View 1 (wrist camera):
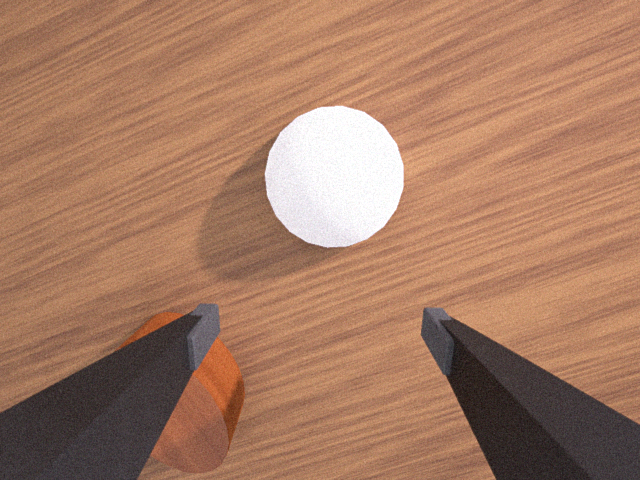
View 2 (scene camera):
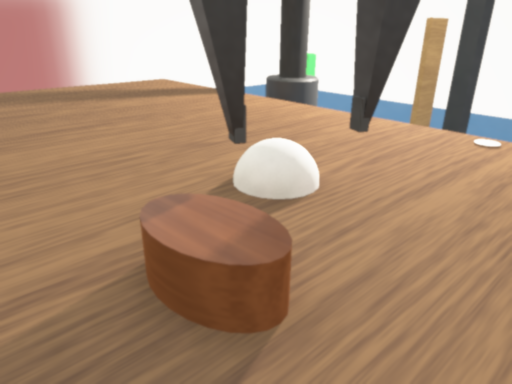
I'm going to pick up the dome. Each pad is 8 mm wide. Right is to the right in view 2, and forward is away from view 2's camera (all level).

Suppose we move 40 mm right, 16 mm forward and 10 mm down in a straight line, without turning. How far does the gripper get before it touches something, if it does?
All the way
